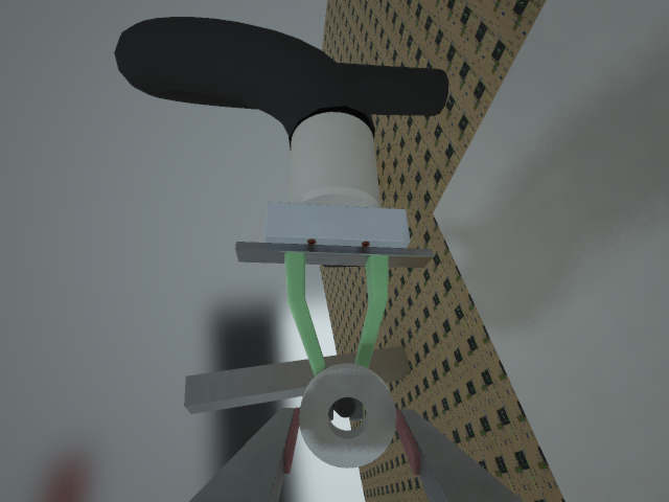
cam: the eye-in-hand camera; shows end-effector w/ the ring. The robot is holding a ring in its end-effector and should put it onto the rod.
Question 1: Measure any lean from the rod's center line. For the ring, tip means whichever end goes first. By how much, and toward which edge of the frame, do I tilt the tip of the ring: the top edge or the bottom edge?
15° toward the bottom edge

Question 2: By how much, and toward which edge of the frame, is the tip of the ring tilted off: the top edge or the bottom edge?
15° toward the top edge

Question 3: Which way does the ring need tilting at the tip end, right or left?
Left

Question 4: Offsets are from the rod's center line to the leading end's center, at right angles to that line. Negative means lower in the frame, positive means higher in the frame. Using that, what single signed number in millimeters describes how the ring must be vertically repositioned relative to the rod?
+1 mm
